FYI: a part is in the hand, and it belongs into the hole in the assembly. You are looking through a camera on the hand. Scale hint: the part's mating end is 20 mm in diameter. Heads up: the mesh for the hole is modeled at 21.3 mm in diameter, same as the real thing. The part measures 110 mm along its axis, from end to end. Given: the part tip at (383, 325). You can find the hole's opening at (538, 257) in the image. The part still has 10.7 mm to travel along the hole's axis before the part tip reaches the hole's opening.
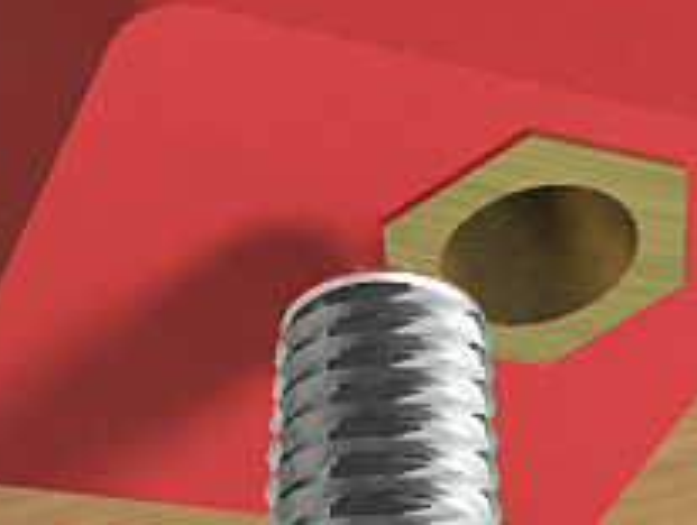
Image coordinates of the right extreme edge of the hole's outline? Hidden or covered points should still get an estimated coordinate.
(637, 231)
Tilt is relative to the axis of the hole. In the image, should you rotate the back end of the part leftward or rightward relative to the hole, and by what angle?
Rightward, 10.1°
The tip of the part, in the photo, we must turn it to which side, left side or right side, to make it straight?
left
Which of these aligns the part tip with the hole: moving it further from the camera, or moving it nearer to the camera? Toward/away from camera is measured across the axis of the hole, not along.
Further
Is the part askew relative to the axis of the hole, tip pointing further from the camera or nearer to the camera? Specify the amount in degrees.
1.7° nearer
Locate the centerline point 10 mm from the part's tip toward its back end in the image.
(383, 427)
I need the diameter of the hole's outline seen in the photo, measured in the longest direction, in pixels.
206
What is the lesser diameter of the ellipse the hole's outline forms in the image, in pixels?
133
